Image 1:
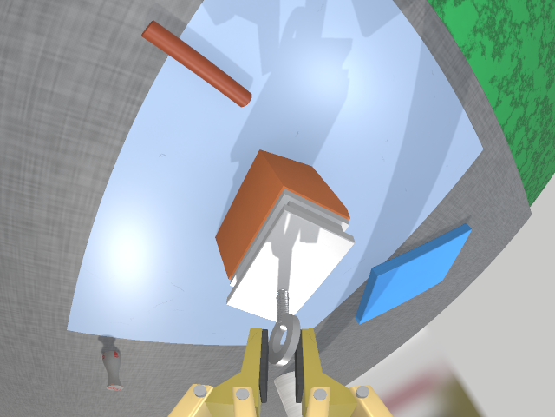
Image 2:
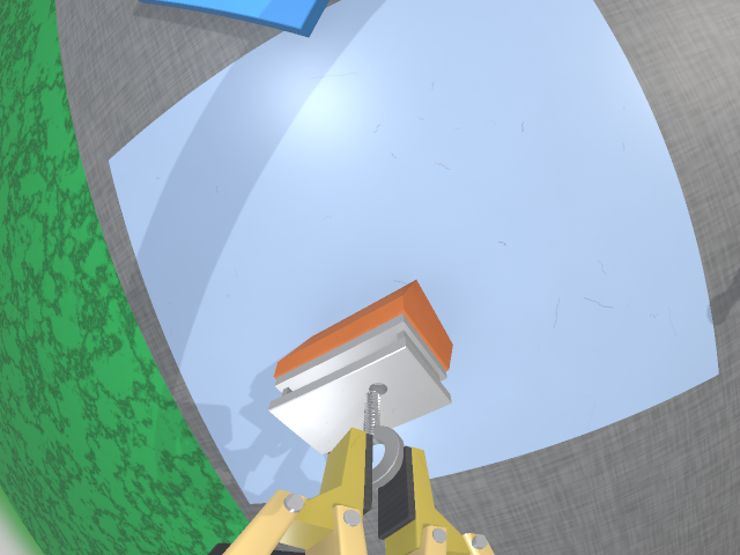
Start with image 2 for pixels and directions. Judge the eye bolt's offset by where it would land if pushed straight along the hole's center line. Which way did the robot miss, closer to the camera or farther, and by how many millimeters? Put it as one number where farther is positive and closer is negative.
+3.7 mm
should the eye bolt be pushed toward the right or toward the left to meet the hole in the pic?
toward the right
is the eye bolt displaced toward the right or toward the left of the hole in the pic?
toward the left
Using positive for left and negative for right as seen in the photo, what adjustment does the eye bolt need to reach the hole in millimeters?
-2.0 mm
